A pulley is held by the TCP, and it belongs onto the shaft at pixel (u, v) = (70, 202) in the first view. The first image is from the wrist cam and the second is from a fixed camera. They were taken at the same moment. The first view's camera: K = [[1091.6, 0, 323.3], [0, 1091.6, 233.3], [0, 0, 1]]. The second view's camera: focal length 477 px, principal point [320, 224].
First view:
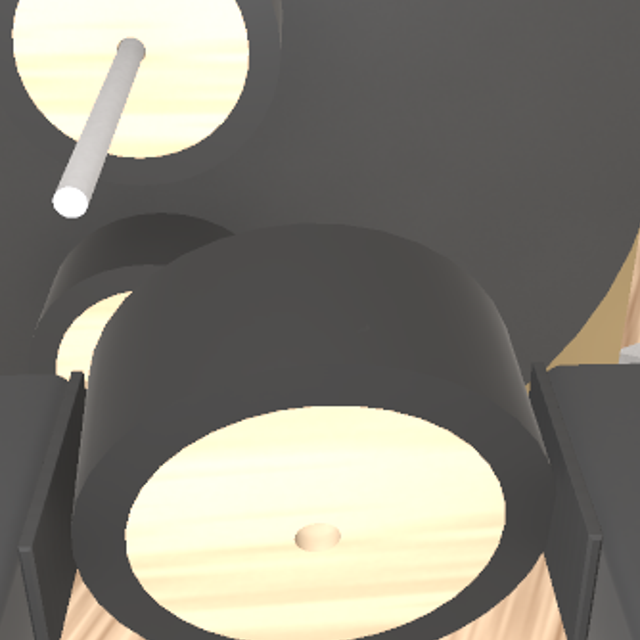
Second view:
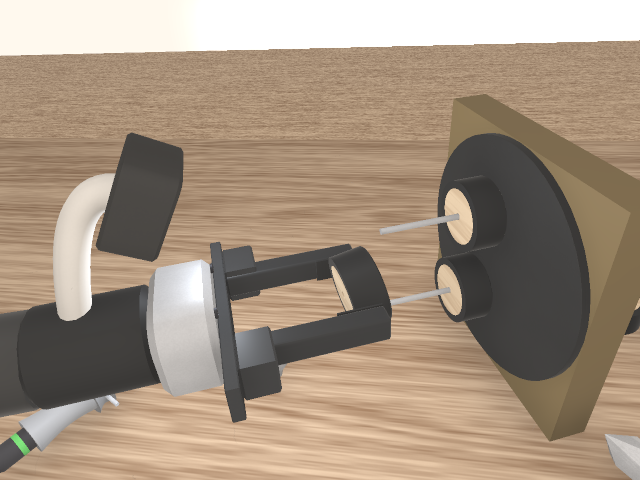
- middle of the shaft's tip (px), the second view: [380, 231]
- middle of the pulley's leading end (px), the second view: [375, 282]
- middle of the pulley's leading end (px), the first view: [302, 385]

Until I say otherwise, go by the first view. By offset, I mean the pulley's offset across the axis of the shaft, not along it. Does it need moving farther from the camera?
No.

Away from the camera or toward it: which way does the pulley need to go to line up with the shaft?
toward
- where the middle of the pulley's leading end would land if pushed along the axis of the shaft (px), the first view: [302, 321]

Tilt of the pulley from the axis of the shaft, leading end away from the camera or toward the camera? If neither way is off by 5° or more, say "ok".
toward
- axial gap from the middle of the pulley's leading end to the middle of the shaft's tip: 11.4 mm
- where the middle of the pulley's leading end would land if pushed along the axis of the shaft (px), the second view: [395, 277]
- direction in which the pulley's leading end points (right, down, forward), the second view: [0.93, -0.35, 0.14]
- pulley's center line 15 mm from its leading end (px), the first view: [314, 509]
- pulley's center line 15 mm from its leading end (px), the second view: [348, 292]
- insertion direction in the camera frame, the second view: [0.97, -0.18, 0.18]
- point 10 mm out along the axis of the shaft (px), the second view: [363, 235]

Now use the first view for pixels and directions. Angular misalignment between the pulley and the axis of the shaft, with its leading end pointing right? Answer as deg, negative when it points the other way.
-5.5

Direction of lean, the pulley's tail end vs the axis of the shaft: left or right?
right
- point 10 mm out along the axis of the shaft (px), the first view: [50, 251]

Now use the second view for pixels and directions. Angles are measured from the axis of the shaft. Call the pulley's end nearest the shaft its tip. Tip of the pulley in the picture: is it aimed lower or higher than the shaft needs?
higher

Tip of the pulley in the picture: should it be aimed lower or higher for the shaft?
lower
